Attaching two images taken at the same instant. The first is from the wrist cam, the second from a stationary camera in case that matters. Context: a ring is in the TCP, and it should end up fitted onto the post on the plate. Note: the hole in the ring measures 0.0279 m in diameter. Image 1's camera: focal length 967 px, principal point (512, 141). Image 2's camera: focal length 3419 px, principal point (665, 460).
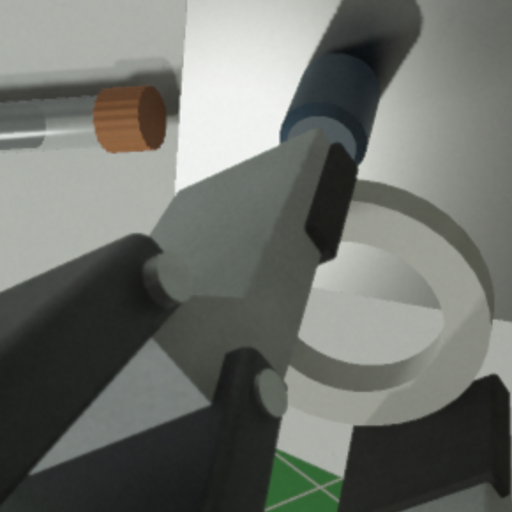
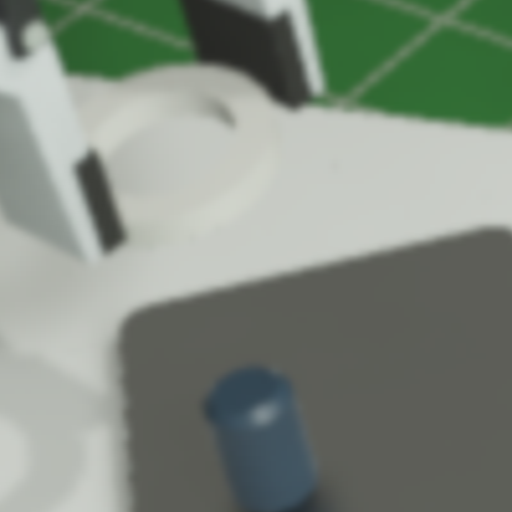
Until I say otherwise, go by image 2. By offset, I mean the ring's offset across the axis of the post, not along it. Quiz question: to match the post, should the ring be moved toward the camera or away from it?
Toward it

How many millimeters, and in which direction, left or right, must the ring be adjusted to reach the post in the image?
0.7 mm, right

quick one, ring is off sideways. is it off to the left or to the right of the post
to the left

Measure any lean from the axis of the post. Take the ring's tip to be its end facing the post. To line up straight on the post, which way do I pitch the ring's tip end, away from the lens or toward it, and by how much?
Toward the lens, 5°

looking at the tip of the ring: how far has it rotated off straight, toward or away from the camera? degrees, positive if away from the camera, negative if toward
+5°

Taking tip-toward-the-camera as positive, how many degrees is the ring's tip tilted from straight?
-5 degrees

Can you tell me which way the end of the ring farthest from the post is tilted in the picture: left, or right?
Left
